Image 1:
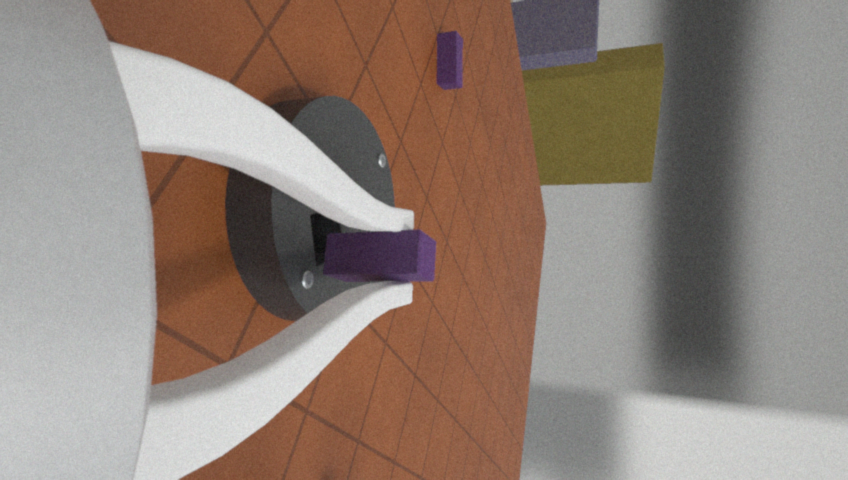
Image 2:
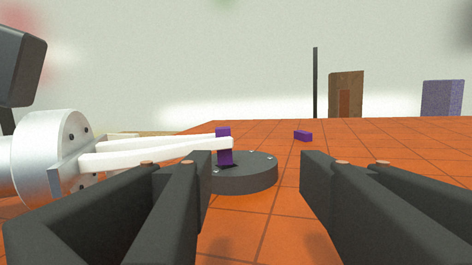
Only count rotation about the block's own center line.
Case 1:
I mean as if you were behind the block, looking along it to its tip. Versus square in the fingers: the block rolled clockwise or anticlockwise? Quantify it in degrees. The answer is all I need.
14 deg clockwise

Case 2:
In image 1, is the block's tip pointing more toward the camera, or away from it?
away

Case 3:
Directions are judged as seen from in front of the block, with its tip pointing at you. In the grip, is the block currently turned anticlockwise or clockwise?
anticlockwise

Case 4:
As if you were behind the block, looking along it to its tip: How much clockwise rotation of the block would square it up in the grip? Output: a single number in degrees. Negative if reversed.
-14
